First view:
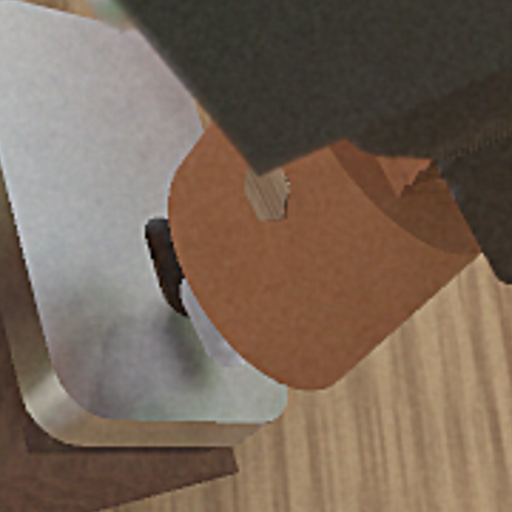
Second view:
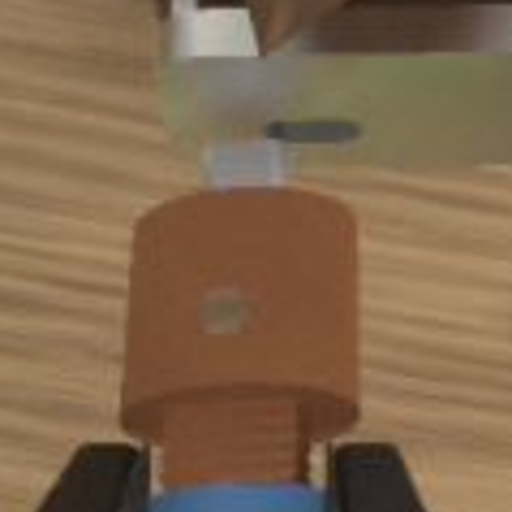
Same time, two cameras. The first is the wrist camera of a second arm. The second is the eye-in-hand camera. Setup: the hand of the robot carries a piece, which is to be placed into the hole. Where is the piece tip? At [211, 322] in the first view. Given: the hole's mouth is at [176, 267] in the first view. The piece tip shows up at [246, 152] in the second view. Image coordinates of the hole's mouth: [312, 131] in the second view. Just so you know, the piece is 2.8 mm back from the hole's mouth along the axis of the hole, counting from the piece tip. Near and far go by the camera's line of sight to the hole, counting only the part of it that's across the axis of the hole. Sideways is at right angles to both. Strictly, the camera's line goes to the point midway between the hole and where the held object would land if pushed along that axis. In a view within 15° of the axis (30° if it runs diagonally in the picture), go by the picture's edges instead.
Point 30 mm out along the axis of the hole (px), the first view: [347, 116]
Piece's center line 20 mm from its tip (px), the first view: [296, 227]
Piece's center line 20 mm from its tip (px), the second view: [242, 281]
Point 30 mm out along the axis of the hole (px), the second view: [314, 348]
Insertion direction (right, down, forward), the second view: [0.01, -0.95, 0.30]
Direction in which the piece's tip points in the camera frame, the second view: [0.03, -0.87, 0.49]
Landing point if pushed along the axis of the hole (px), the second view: [246, 132]
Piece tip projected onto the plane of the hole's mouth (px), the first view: [197, 334]
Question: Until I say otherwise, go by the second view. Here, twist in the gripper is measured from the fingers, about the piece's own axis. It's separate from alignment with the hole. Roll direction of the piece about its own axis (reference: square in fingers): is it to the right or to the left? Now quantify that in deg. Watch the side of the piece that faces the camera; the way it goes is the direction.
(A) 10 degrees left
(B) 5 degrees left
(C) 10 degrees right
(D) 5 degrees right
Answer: A
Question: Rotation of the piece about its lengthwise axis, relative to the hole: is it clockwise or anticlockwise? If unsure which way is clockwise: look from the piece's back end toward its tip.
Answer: Anticlockwise
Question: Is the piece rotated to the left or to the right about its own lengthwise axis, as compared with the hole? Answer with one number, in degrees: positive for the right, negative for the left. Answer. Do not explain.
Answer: -10
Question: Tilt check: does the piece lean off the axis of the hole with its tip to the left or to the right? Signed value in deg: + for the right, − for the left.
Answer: 1
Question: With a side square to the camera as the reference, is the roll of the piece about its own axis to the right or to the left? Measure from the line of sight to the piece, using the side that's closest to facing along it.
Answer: Left
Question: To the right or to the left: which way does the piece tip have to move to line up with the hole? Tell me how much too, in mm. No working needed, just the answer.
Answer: 8.8 mm right
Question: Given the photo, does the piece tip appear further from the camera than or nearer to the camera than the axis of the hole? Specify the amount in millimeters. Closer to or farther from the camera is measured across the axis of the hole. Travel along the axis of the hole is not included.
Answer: 0.1 mm further
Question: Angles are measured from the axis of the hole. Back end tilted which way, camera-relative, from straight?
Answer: Toward the camera.
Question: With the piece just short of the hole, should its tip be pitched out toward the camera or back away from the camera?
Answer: Out toward the camera
